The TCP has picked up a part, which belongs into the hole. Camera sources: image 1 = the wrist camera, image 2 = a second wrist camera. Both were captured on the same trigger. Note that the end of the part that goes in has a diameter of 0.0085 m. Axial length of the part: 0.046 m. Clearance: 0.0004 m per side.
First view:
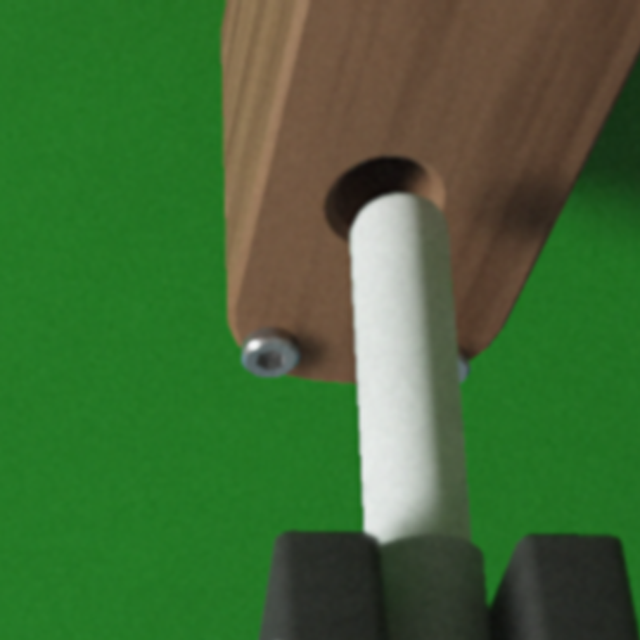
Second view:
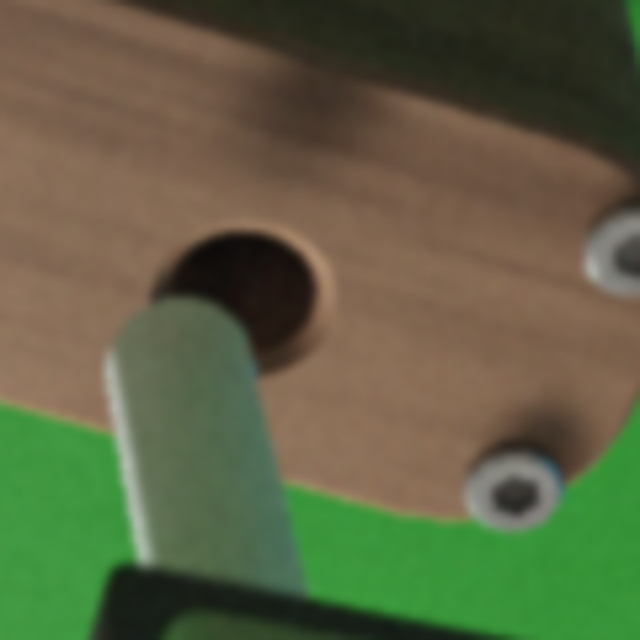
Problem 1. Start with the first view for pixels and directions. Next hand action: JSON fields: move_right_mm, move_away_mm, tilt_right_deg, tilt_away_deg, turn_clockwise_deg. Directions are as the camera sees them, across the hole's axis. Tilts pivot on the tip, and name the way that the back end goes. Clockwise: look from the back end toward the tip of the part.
{"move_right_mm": -1.1, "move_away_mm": 4.1, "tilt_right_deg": 2, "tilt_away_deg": -7, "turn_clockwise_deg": 0}
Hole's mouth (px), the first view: (384,203)
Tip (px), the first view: (398,223)
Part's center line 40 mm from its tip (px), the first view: (424,634)
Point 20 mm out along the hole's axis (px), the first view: (399,367)
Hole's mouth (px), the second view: (243,302)
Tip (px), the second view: (176,351)
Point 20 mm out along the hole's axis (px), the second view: (251,498)
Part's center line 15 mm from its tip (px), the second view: (209,509)
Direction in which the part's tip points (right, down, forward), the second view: [-0.15, -0.60, 0.79]
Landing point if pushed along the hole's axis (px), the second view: (175,286)
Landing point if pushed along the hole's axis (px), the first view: (393,167)
